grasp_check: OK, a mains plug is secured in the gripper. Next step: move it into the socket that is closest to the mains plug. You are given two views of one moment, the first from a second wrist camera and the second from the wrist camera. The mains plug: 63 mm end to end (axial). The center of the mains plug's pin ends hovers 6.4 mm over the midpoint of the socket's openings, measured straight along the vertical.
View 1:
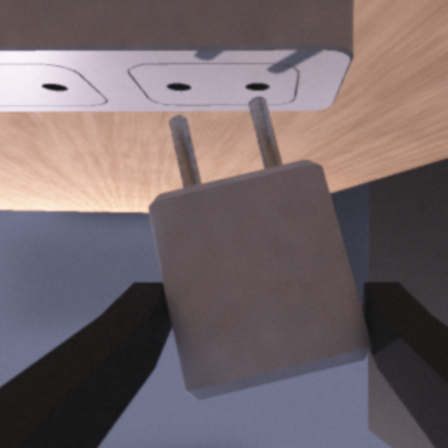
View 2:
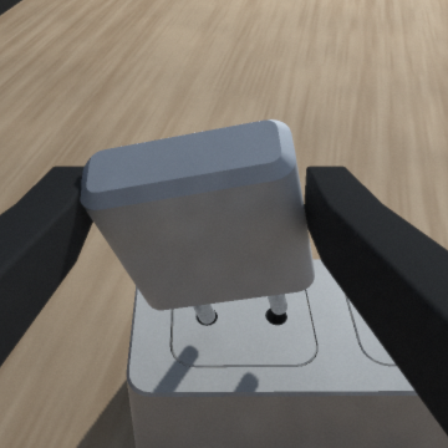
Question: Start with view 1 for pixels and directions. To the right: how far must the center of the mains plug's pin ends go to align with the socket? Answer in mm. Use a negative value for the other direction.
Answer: 0.3

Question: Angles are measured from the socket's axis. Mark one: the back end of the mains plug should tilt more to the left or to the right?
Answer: left

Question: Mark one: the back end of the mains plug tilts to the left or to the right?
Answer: right

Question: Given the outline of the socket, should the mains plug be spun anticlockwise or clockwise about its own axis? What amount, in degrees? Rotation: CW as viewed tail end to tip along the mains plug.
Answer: 0 deg

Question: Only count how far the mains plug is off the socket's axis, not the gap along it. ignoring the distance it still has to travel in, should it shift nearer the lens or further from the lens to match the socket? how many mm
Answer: further from the lens, 3.7 mm

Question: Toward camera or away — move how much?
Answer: 3.7 mm away from the camera.

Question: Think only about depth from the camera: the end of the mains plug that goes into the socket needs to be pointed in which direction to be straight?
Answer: Toward the camera

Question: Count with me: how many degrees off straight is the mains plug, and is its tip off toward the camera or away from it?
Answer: 14 degrees, away from the camera.
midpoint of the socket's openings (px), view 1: (218, 87)
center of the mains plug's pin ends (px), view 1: (217, 109)
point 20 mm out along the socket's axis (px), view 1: (218, 170)
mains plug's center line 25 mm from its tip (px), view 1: (241, 209)
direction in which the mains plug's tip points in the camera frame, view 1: [-0.23, -0.96, 0.18]
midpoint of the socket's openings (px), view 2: (241, 316)
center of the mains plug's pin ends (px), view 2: (243, 312)
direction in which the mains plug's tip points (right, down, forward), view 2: [0.23, 0.65, 0.72]
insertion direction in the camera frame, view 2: [0.00, 0.82, 0.58]
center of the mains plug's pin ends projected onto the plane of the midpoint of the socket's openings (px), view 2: (242, 327)
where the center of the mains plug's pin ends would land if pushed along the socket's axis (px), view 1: (217, 81)

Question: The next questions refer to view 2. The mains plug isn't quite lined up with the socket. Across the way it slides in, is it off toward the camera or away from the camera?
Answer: toward

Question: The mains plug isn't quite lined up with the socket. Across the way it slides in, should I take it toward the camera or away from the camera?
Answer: away

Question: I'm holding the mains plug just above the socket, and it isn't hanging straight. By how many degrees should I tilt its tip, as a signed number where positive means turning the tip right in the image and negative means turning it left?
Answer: -12°

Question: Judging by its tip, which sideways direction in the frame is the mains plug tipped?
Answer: Right

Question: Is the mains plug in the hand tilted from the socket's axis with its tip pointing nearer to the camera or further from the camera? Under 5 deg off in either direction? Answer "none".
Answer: further
